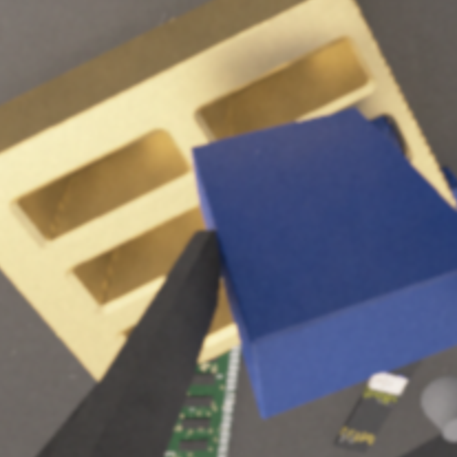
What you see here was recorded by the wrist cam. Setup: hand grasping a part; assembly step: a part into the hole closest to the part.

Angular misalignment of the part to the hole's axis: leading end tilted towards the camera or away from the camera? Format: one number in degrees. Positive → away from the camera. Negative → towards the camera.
6
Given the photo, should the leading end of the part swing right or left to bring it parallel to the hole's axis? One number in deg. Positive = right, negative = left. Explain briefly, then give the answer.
Leading end at (279, 150)
50 mm back along its center line: (333, 241)
If it were straight, that would be at (290, 269)
The difference has a component of 46.1 px right
At about 4.24 px/mm, that's 46.1 / 4.24 = 10.9 mm
Its tail end leans asin(10.9 / 50) = 13° that way, so its leading end points left
Final answer: 13
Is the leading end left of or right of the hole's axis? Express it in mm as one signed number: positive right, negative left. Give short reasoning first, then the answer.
Leading end at (279, 150), hole at (285, 99)
Gap along the axis ≈ 20.6 mm
Pushed straight in, it lands at (276, 116)
Its miss has a component of 11.0 px left
Scale that way ≈ 3.0 px/mm
Offset = 11.0 / 3.0 = 3.7 mm
Final answer: -3.7
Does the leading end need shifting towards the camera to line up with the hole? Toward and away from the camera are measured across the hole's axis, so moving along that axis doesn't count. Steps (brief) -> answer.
Leading end at (279, 150), hole at (285, 99)
Gap along the axis ≈ 20.6 mm
Pushed straight in, it lands at (276, 116)
Its miss has a component of 15.3 px away from the camera
Scale that way ≈ 2.64 px/mm
Offset = 15.3 / 2.64 = 5.8 mm
Final answer: Yes
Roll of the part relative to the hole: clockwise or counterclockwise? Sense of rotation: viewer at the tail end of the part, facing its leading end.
Clockwise
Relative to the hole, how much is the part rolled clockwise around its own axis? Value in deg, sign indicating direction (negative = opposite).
22
